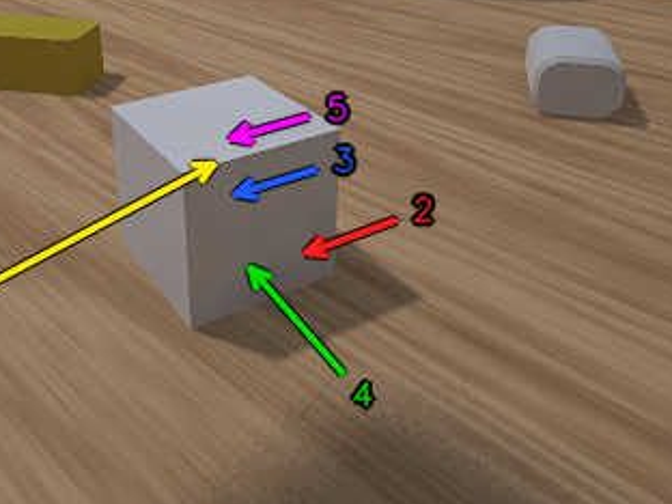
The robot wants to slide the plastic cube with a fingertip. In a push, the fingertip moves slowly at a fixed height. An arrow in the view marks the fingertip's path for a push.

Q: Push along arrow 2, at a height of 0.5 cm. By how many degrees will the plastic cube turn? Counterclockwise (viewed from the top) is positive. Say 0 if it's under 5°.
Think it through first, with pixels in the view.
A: The push goes from [395, 220] to [306, 252].
In the view, it goes mostly left.
The center of mass is at [223, 190]. Projected to the push's height, it's at [224, 242].
The push's line passes below the center of mass.
Pushing left, below the center of mass, turns it clockwise.
Answer: -28
